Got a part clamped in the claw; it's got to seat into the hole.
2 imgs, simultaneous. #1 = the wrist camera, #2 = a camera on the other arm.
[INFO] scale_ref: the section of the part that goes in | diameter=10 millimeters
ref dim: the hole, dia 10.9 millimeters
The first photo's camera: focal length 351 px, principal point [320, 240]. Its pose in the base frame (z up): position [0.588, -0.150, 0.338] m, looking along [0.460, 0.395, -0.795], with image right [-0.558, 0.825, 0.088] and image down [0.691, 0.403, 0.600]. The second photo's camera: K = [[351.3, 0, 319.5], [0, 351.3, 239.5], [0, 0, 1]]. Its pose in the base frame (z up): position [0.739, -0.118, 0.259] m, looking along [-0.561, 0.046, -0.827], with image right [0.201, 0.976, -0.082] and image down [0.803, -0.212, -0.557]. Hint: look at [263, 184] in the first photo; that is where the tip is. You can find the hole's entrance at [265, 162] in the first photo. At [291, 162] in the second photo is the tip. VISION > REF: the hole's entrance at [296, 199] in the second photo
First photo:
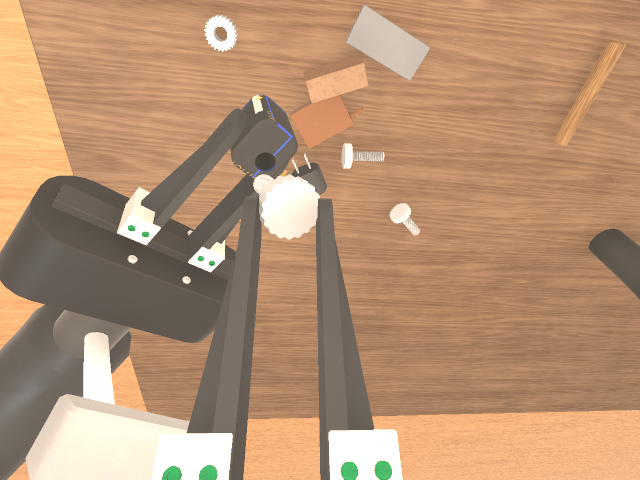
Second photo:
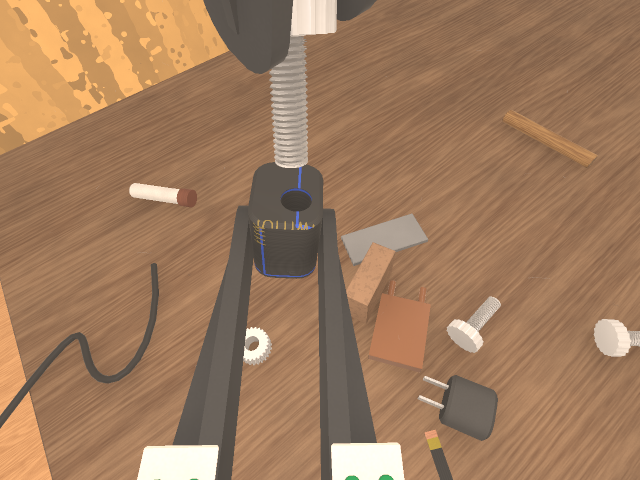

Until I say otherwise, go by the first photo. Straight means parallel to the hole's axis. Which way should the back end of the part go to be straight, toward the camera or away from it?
Away from the camera, by 16°.
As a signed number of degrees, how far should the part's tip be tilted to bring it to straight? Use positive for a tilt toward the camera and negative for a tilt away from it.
+16°
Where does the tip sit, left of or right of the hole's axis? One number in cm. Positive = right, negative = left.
-0.33
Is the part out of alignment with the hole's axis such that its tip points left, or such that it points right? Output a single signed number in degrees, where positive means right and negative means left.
-13
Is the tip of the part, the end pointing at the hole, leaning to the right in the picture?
No
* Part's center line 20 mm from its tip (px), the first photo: [276, 195]
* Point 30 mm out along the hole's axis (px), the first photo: [272, 195]
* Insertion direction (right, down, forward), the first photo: [-0.22, -0.66, 0.72]
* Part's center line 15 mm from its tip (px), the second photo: [289, 109]
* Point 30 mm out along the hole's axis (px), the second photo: [299, 125]
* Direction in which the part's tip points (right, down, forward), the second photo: [-0.01, 0.83, 0.56]
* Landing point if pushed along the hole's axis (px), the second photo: [290, 205]
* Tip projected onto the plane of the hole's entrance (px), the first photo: [259, 163]
